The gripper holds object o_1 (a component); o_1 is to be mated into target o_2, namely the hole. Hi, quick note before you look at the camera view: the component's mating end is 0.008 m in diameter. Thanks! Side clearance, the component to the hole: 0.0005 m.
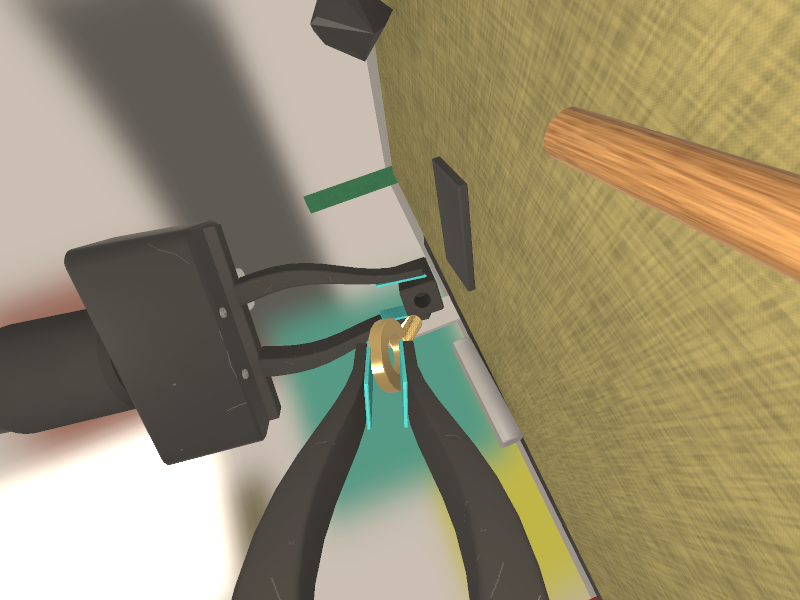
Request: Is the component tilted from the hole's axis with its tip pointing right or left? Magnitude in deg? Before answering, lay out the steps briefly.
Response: Tip at [414, 322]
30 mm back along its center line: [393, 351]
If it were straight, that would be at [420, 355]
The difference has a component of 25.2 px left
At about 2.6 px/mm, that's 25.2 / 2.6 = 9.7 mm
Its back end leans asin(9.7 / 30) = 19° that way, so its tip points right
Answer: right, 19°
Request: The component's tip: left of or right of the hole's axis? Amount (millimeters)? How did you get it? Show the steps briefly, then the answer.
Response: Tip at [414, 322], hole at [422, 300]
Gap along the axis ≈ 27.1 mm
Pushed straight in, it lands at [409, 300]
Its miss has a component of 12.5 px left
Scale that way ≈ 1.89 px/mm
Offset = 12.5 / 1.89 = 6.6 mm
Answer: left, 6.6 mm
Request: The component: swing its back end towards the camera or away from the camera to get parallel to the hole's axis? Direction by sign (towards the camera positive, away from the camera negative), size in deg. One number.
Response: -7
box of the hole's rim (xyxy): [414, 292, 430, 308]
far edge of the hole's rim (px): [424, 307]
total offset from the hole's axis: 6.7 mm
